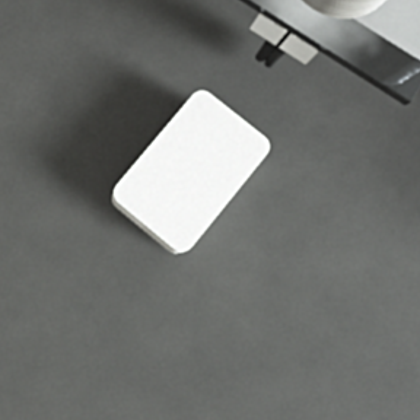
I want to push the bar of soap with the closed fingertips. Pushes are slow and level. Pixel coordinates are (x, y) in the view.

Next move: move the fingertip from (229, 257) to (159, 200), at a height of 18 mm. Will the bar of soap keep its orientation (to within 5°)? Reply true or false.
false

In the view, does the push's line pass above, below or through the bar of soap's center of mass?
Below it

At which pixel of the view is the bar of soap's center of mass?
(188, 173)

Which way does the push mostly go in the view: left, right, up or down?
left
